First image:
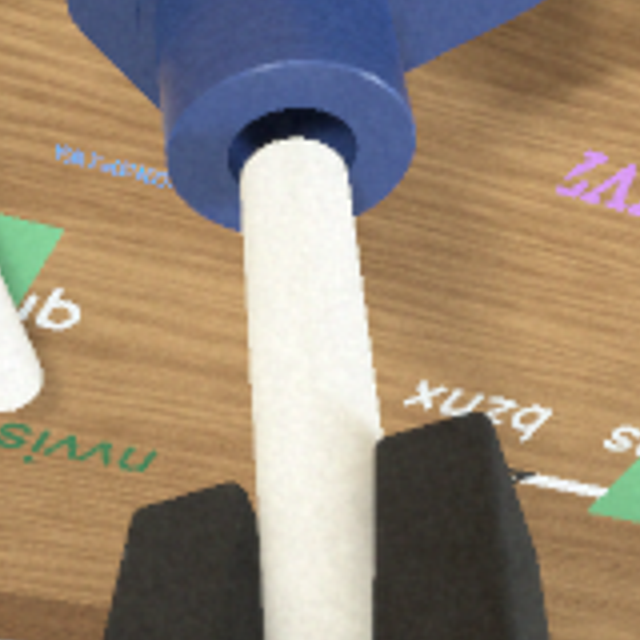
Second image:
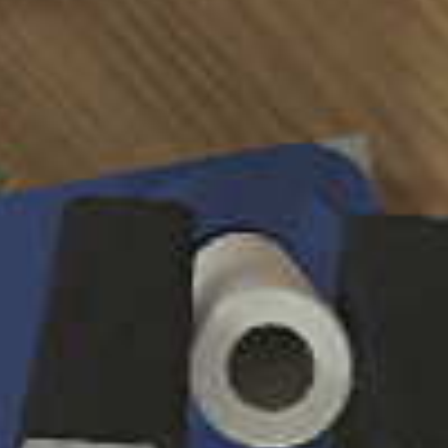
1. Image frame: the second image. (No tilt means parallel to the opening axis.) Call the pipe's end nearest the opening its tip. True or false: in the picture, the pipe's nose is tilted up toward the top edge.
True
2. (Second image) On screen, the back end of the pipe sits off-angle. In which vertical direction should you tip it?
Up
